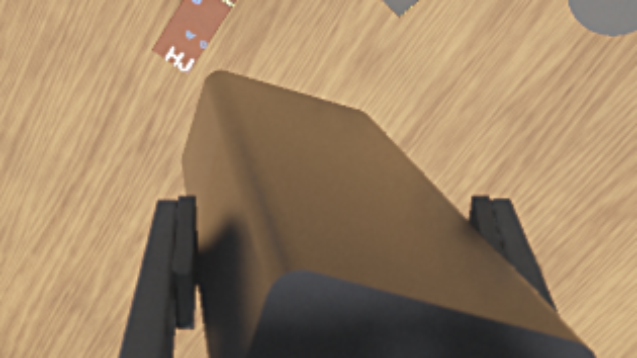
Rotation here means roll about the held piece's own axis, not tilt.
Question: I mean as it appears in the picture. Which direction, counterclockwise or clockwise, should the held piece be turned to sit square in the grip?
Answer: Counterclockwise

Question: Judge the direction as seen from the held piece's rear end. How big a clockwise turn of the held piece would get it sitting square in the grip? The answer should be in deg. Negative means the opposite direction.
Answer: -17

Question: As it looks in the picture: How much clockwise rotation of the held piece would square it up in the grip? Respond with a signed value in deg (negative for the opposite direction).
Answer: -17
